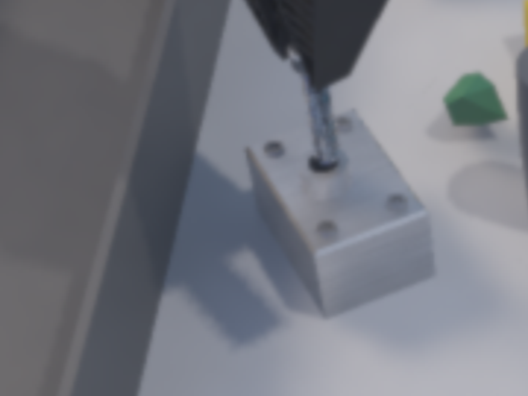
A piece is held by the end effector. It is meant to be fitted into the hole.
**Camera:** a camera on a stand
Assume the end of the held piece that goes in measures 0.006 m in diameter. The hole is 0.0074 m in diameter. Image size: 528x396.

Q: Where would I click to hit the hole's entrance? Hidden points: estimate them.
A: (323, 162)
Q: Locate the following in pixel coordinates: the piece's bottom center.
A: (327, 155)
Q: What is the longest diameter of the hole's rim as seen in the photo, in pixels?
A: 32
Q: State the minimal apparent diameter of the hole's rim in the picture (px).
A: 22
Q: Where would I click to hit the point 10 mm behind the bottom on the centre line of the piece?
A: (322, 123)
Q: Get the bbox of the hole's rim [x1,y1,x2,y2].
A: [307, 151, 339, 173]
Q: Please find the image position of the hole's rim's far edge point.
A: (321, 151)
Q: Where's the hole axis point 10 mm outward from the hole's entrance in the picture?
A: (318, 130)
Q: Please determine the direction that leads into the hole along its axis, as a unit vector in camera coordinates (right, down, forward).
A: [-0.01, 0.69, 0.73]
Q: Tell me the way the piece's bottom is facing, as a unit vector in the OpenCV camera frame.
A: [0.00, 0.68, 0.73]
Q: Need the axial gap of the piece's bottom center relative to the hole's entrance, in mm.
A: 0
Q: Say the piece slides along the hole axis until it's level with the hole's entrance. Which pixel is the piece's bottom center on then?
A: (327, 155)
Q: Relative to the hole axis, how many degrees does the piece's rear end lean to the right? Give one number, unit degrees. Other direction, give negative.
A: 0
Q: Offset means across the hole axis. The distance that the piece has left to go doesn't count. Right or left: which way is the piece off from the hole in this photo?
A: It's off to the right.
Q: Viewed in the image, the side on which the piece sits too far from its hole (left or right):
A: Right
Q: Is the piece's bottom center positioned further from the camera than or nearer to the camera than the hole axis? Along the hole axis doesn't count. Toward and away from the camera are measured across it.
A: Further
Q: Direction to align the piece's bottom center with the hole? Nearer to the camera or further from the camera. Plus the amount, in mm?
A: 2 mm nearer
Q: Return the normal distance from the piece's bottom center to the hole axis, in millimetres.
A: 2
